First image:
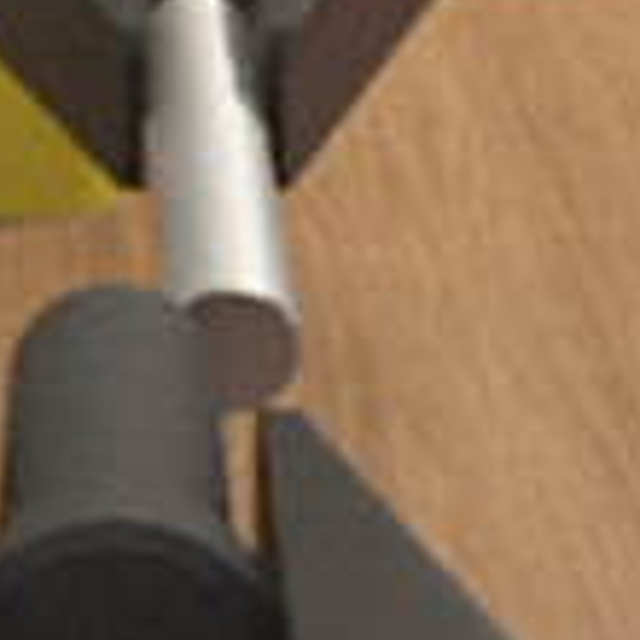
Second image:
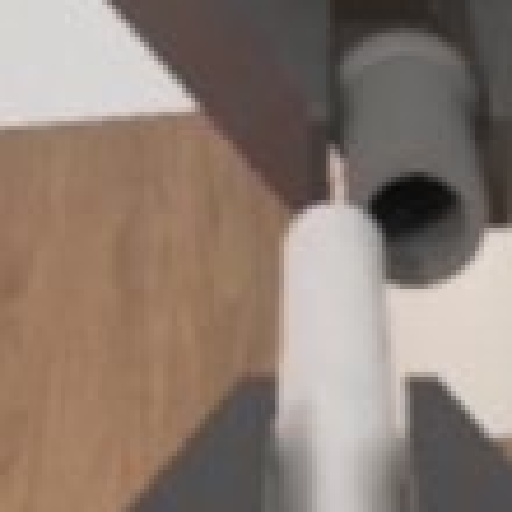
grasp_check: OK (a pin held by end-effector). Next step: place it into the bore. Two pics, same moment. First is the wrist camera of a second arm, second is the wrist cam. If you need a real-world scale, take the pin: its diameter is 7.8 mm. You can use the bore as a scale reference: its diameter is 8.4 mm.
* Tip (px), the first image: (231, 351)
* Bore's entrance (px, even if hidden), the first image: (113, 382)
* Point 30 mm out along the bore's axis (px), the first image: (113, 203)
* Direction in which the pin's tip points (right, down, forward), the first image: [0.00, 0.27, -0.96]
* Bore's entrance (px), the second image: (415, 221)
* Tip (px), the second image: (333, 250)
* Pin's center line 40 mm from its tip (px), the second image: (338, 467)
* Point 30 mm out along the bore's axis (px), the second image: (430, 364)
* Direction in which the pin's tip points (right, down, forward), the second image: [0.00, -0.29, 0.96]
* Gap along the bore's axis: 5.6 mm
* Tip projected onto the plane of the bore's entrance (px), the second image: (333, 226)
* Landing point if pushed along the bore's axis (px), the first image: (235, 389)

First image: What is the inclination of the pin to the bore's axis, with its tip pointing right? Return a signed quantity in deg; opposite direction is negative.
0

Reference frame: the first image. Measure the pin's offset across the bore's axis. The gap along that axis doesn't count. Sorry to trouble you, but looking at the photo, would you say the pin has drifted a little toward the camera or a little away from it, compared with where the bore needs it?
away

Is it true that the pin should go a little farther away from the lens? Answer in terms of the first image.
No

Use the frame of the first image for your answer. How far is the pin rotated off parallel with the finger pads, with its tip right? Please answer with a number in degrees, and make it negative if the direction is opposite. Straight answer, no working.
1

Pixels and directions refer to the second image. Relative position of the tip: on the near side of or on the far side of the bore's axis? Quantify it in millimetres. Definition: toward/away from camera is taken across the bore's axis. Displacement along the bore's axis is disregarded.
Far side, 0.1 mm
